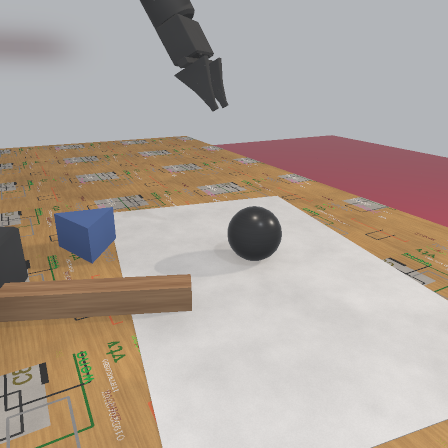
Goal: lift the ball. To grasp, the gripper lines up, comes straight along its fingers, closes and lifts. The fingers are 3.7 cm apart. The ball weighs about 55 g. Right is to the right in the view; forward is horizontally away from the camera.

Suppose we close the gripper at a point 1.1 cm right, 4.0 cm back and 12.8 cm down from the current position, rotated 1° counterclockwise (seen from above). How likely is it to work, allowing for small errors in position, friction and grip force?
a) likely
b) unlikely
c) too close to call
b
